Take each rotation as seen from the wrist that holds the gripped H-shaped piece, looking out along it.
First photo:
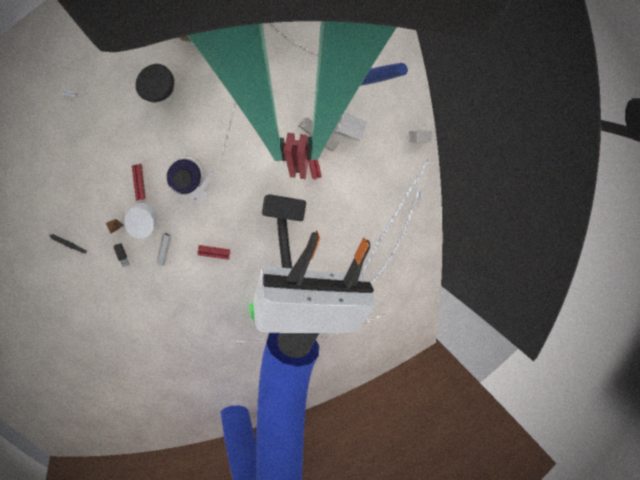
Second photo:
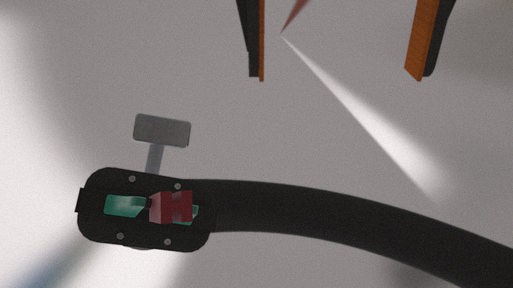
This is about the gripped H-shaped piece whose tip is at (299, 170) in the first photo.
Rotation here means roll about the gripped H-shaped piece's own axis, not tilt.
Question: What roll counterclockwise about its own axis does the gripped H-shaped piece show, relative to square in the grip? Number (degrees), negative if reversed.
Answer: -12
